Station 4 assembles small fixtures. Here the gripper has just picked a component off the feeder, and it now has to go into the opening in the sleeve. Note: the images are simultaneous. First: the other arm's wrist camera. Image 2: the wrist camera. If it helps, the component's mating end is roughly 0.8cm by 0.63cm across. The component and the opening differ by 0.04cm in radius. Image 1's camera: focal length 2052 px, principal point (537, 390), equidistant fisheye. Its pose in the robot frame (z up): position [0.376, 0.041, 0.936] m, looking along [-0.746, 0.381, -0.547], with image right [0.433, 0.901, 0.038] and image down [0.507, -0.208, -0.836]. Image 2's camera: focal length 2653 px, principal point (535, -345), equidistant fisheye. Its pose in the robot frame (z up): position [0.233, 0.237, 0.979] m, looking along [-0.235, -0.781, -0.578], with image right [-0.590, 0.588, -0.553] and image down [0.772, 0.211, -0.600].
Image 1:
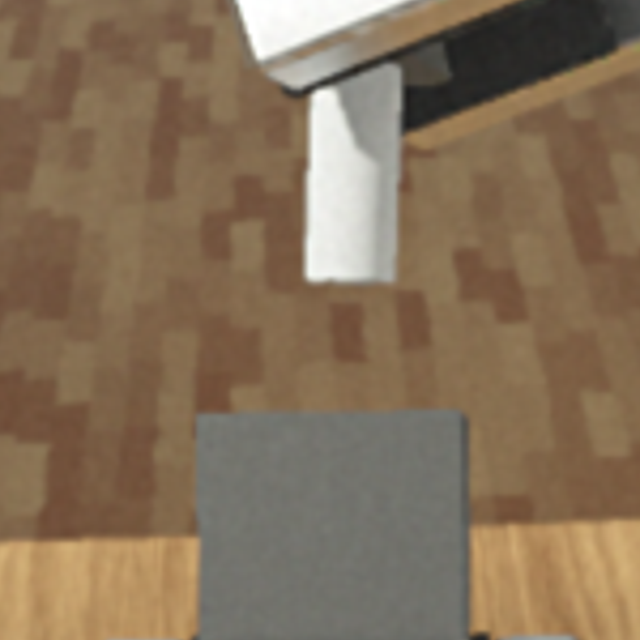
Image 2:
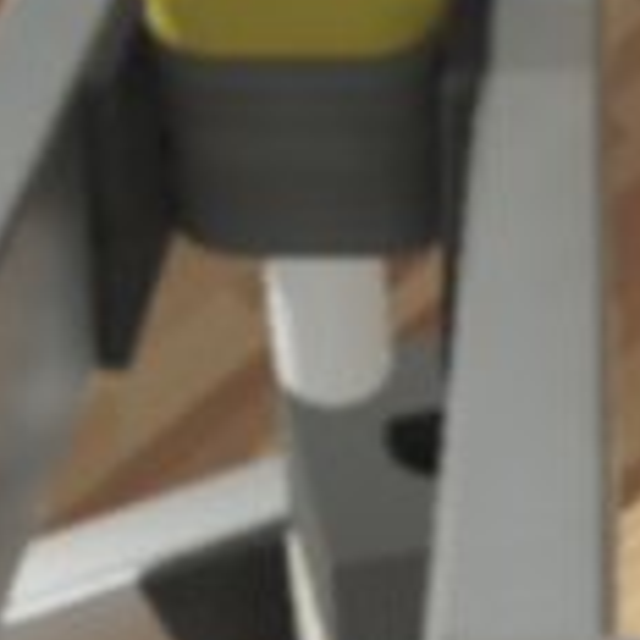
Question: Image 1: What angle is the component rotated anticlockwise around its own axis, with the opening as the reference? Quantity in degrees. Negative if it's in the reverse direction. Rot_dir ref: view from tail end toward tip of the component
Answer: -15.8
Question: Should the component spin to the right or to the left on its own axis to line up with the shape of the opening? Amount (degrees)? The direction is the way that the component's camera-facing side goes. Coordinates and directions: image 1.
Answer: right, 15.8°
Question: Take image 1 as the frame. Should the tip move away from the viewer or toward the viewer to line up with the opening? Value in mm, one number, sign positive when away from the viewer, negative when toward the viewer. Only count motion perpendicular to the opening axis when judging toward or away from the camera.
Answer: 8.1
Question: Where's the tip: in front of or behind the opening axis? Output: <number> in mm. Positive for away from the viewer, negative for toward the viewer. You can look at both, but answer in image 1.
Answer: -8.1
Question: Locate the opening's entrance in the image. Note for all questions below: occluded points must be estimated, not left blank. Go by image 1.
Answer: (340, 416)
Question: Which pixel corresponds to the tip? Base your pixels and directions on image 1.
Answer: (347, 281)
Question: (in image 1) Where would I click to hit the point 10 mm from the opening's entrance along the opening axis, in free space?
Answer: (339, 302)
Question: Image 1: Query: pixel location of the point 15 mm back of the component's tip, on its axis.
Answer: (352, 104)
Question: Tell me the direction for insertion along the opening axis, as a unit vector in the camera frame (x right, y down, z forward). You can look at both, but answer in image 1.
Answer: [0.01, 1.00, -0.05]
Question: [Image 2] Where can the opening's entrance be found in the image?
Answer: (442, 434)
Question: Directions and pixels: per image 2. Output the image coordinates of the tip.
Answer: (335, 365)
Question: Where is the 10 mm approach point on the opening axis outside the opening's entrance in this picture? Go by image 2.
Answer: (440, 342)
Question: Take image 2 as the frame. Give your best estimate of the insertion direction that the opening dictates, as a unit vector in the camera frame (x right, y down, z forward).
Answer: [0.00, 0.86, 0.50]
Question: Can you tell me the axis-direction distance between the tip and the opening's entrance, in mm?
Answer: 10.9 mm
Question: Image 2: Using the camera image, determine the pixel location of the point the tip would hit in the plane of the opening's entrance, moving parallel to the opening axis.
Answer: (342, 466)
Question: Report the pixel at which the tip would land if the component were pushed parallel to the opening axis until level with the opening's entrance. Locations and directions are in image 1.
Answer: (348, 412)
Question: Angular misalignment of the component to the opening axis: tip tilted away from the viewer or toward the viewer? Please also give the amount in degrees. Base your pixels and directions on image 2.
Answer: away, 2.5°
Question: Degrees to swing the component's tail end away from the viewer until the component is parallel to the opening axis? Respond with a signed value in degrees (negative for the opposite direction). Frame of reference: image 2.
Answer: 2.5
